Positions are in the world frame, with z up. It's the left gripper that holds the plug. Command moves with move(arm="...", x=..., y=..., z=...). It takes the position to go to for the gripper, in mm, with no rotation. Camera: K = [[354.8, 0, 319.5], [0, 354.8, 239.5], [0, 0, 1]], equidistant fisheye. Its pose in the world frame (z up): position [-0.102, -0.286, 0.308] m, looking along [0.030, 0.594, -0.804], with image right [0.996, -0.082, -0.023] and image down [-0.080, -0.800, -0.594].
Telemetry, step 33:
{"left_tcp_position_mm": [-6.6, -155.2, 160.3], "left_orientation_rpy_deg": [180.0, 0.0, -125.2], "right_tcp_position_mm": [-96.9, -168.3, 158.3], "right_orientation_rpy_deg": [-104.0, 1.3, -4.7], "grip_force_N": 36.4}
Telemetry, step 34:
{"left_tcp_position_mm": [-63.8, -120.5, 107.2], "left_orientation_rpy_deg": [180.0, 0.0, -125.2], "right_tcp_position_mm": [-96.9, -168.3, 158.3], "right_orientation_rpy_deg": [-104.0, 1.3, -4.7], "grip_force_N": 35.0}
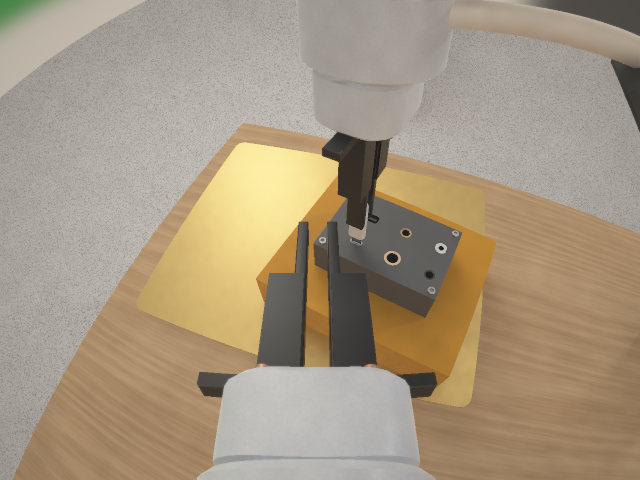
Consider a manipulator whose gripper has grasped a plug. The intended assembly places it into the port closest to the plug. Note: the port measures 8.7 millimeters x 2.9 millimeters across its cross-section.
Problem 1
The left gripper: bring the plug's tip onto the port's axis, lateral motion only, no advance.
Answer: move(arm="left", x=-63.8, y=-120.4, z=107.2)

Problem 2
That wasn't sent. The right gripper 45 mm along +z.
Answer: move(arm="right", x=-96.9, y=-168.3, z=203.3)

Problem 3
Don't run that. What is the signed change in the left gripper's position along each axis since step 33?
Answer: [-57.2, 34.7, -53.1]

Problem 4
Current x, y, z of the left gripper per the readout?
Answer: [-63.8, -120.5, 107.2]
